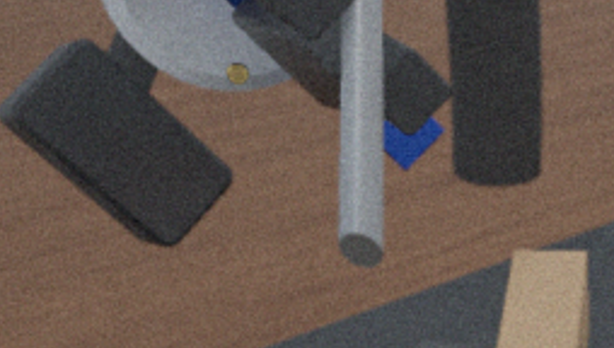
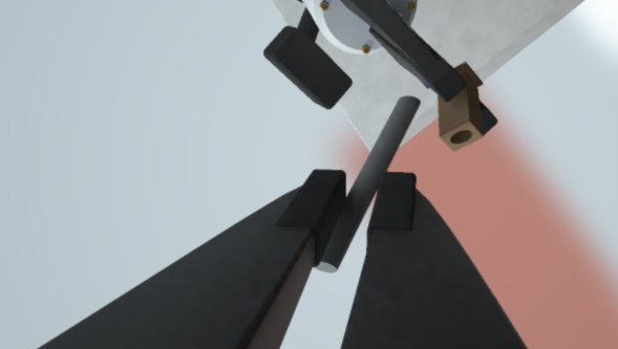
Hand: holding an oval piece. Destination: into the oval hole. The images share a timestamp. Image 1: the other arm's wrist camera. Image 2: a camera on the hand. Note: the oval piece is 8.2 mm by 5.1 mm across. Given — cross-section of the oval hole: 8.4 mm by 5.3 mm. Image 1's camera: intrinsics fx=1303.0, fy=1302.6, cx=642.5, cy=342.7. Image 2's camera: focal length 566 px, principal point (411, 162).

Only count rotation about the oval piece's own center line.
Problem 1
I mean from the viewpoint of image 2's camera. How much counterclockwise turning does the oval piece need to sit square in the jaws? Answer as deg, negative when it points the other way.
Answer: -27
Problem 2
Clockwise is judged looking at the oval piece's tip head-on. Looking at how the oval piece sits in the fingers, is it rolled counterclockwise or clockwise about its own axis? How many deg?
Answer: clockwise, 27°
